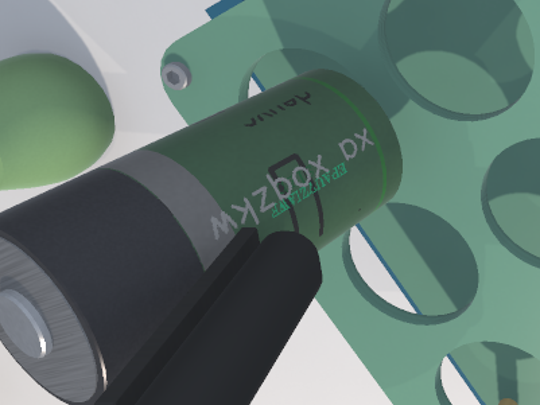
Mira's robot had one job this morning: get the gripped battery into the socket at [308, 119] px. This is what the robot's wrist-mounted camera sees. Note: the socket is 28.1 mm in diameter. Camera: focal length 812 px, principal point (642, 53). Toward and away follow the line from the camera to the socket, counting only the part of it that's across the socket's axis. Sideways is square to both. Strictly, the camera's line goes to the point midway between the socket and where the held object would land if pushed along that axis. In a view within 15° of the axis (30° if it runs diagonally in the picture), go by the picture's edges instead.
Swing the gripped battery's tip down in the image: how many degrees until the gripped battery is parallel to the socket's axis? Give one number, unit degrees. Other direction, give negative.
-9

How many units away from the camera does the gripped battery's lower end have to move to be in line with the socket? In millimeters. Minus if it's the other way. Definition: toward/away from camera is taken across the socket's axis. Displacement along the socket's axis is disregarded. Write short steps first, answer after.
Tip at (344, 139), socket at (308, 119)
Gap along the axis ≈ 8.8 mm
Pushed straight in, it lands at (369, 116)
Its miss has a component of 46.8 px toward the camera
Scale that way ≈ 4.45 px/mm
Offset = 46.8 / 4.45 = 10.5 mm
So: +10.5

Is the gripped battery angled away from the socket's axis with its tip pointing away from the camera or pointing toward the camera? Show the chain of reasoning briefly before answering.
If it were straight, the gripped battery would be seen about 41° from end-on
It's seen about 54° from end-on
Its tail end leans 54 - 41 = 13° away from the camera, so its tip points toward the camera
So: toward

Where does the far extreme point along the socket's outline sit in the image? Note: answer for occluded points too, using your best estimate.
(263, 157)

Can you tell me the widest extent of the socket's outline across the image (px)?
156 px

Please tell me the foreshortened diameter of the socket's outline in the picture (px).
121 px

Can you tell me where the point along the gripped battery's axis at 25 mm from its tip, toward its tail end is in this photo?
(214, 213)

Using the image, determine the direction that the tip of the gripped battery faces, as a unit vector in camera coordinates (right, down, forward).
[0.44, -0.34, 0.83]

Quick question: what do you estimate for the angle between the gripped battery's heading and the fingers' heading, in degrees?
26 deg

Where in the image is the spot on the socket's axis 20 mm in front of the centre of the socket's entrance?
(239, 173)

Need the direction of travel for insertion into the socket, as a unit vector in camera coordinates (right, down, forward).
[0.18, -0.36, 0.92]

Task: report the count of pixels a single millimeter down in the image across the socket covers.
5.6
